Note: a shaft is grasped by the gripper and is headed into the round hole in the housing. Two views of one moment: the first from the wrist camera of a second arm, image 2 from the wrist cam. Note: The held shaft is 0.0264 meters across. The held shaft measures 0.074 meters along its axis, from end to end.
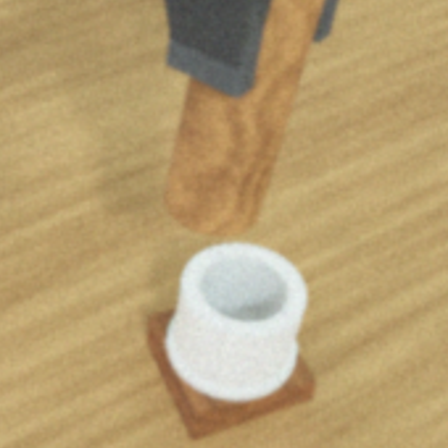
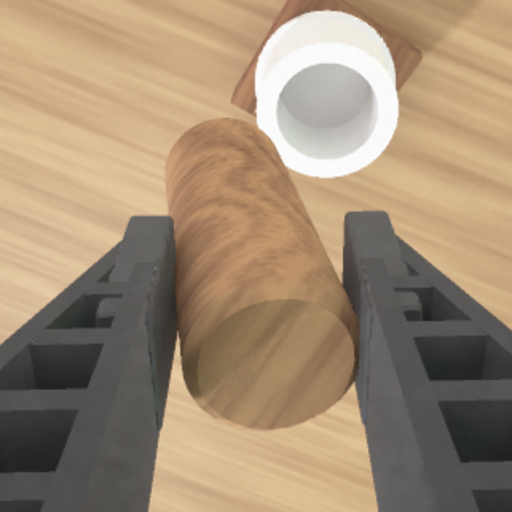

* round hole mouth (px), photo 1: (244, 288)
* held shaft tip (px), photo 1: (209, 212)
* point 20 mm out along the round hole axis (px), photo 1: (253, 244)
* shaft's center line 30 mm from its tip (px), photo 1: (235, 112)
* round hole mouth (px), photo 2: (327, 112)
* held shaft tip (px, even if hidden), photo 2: (223, 170)
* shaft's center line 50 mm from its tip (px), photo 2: (253, 281)
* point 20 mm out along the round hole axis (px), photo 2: (328, 138)
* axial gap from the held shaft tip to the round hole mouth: 48 mm
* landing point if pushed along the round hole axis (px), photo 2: (239, 101)
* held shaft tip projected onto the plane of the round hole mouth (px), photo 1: (190, 327)
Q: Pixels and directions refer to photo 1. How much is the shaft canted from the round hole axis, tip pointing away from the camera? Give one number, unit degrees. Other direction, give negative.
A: -11
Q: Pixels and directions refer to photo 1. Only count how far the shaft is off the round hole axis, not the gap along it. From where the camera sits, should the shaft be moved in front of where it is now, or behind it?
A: behind
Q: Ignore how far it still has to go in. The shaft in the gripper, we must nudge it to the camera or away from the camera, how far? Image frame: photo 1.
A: Away from the camera, 20 mm.
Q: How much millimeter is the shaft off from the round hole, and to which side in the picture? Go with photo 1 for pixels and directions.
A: 14 mm to the left
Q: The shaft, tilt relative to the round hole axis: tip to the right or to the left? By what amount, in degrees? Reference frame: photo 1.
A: left, 4°
